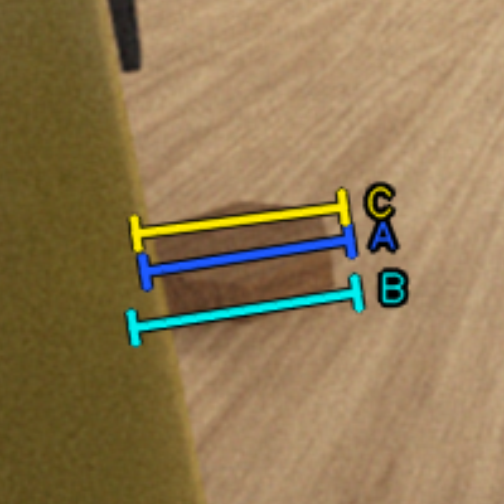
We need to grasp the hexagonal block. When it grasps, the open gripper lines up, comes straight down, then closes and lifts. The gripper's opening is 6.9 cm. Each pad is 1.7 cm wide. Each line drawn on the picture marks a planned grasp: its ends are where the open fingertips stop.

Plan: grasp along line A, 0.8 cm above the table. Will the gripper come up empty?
No
